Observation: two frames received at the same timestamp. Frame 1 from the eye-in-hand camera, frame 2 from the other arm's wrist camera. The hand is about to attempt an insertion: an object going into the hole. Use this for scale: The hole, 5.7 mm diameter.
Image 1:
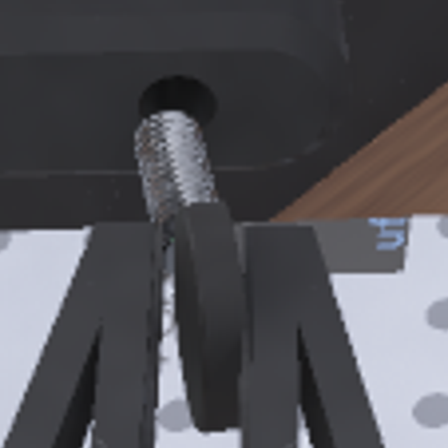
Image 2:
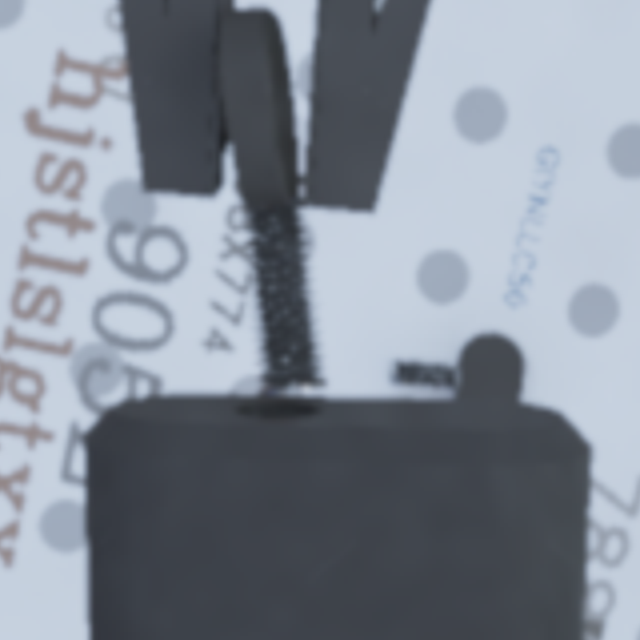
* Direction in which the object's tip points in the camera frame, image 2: [0.10, 0.97, 0.21]
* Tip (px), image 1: (166, 134)
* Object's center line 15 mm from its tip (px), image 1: (201, 284)
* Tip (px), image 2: (292, 390)
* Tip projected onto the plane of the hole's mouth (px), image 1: (166, 125)
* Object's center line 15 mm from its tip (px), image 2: (267, 157)

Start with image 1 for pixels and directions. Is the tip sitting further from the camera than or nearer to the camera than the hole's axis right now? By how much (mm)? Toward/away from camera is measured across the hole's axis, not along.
2 mm further
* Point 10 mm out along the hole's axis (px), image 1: (183, 195)
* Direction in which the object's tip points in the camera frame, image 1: [-0.18, -0.74, 0.65]

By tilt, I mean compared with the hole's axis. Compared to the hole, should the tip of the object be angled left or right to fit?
Right.

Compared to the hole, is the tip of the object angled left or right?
Left.
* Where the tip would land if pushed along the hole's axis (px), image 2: (292, 405)
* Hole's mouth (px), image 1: (177, 106)
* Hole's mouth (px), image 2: (278, 410)
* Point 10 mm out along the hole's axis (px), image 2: (278, 255)

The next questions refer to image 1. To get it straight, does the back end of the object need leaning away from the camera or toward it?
Toward the camera

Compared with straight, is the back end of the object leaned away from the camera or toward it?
Away from the camera

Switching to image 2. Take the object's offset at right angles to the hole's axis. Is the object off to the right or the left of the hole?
It's off to the right.

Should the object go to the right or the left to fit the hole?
It should go to the left.
